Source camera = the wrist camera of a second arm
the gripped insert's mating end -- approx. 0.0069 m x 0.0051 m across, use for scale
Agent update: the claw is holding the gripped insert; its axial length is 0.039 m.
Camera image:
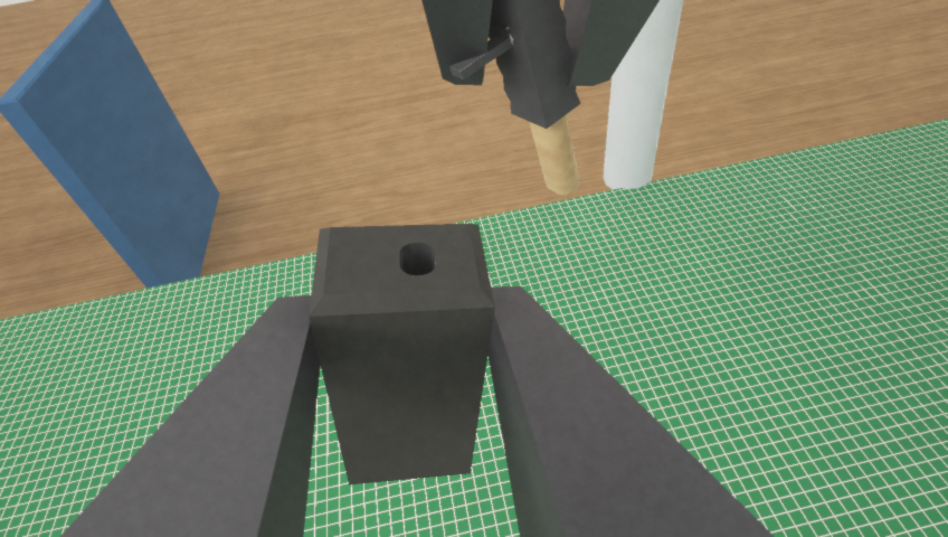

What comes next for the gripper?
Tilt the gripped insert's back end 21° right and 5° away from the camera, pivoting on its tip. Twist it 29° clockwise, as seen from its back end. Move the gripped insert 24 mm left and 24 mm towards the camera. Then push it straight in.
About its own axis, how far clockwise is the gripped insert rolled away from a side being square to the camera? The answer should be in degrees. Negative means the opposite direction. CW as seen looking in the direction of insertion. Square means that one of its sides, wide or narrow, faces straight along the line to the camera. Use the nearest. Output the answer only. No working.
-35
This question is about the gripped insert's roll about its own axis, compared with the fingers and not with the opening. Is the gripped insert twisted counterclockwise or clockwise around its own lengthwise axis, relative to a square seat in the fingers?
Counterclockwise
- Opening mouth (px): (417, 258)
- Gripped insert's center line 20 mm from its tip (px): (541, 94)
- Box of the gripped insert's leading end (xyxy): [546, 174, 580, 195]
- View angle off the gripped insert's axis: 51°
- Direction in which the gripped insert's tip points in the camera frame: [0.30, 0.65, 0.70]
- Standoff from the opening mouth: 1 mm
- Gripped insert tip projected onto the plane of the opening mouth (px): (562, 189)
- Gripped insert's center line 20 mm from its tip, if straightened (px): (585, 86)
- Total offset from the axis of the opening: 34 mm
